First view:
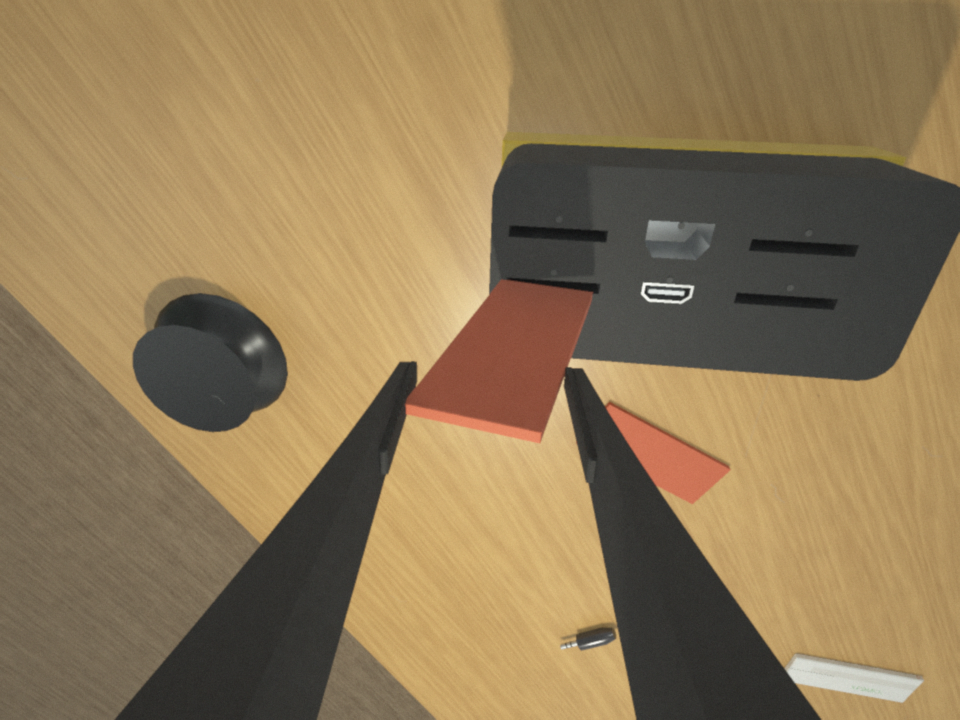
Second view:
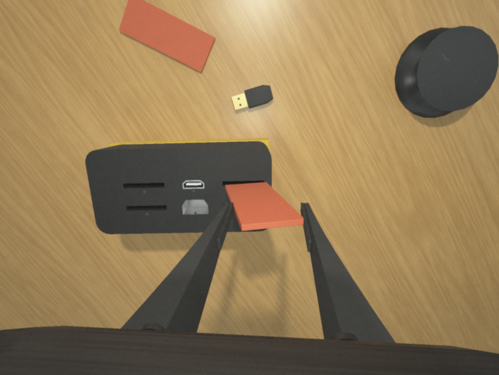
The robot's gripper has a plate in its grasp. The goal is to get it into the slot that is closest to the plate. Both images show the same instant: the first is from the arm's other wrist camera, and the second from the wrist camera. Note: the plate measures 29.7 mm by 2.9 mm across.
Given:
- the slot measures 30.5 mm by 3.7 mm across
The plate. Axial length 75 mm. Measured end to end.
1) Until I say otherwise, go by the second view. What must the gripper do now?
Swing the plate's back end 11° left, pivoting on its tip. Move the plate 2 mm left. Then guide it straight in.
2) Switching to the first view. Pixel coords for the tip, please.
(545, 289)
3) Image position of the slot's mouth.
(552, 285)
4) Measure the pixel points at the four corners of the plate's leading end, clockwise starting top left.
(501, 279), (592, 292), (591, 300), (500, 287)
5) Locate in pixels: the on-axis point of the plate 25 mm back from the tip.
(527, 322)
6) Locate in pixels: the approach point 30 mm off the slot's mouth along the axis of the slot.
(552, 326)
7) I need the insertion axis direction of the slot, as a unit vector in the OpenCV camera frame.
[0.12, -0.50, 0.86]
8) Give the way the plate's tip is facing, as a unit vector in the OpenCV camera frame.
[0.31, -0.47, 0.83]
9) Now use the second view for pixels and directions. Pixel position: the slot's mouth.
(243, 183)
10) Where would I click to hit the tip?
(246, 185)
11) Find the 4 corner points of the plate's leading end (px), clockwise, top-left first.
(225, 184), (266, 182), (266, 186), (225, 189)
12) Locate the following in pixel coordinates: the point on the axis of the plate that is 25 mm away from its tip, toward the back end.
(252, 195)
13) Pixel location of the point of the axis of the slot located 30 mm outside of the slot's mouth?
(241, 194)
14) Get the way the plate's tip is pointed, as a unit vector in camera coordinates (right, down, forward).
[-0.18, -0.25, 0.95]
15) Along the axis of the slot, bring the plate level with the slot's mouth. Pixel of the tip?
(246, 183)
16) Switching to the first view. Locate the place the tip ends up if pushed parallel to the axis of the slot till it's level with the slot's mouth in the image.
(545, 284)
